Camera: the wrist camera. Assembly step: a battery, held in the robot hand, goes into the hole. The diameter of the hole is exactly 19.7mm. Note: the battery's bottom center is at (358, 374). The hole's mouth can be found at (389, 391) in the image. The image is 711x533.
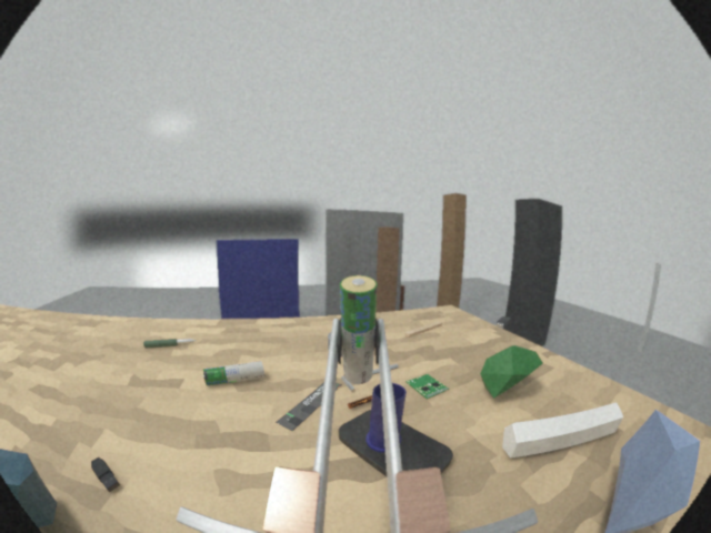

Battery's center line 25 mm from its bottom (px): (358, 345)
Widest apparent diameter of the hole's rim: 30 px
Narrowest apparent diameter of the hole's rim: 17 px
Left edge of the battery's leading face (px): (343, 372)
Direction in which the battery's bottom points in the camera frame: [0.00, 0.91, 0.41]
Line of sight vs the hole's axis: 54°
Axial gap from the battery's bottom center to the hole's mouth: 12.6 mm
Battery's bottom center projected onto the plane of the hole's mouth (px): (357, 389)
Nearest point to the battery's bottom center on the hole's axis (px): (391, 375)
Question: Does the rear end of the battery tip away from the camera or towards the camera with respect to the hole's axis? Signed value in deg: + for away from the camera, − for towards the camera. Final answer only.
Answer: -16
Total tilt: 16°
